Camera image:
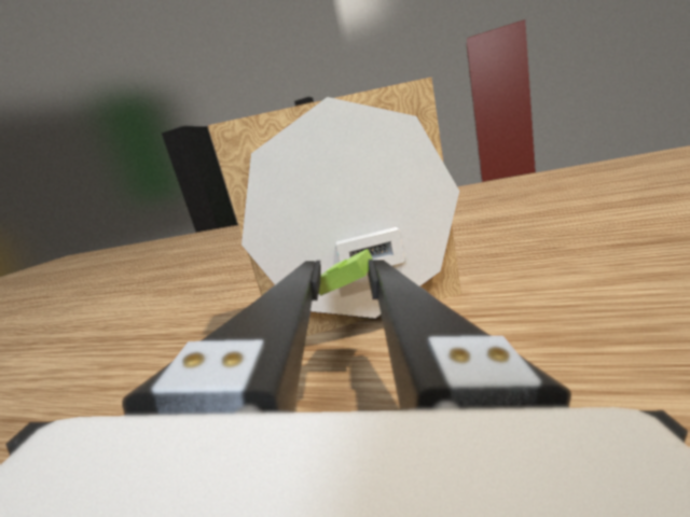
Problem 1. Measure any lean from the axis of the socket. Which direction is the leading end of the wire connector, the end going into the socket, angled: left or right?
right
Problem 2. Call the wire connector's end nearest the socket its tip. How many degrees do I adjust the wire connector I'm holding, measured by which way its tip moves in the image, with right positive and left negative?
-28°
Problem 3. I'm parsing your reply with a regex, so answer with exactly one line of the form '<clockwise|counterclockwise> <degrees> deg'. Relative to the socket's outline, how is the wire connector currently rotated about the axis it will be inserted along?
counterclockwise 18 deg
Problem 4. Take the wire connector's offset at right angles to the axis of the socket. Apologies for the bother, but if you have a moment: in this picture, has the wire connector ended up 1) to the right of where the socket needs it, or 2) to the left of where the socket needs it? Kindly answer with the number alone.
2
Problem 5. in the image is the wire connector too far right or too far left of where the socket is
too far left
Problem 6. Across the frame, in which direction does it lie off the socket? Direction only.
left
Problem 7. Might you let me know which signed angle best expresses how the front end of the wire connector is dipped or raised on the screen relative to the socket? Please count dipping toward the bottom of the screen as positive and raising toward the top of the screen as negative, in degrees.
-3°
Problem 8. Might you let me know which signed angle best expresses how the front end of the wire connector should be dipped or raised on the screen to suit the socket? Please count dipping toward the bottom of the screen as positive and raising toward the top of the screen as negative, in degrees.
+3°
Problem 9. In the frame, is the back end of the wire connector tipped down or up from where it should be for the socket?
down
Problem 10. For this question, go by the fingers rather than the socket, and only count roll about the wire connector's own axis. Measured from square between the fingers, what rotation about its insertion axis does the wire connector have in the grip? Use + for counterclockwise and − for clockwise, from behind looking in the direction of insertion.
30°
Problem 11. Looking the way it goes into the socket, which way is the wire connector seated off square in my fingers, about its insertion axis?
Counterclockwise
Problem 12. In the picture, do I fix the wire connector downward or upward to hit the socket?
Fix it upward in the picture.
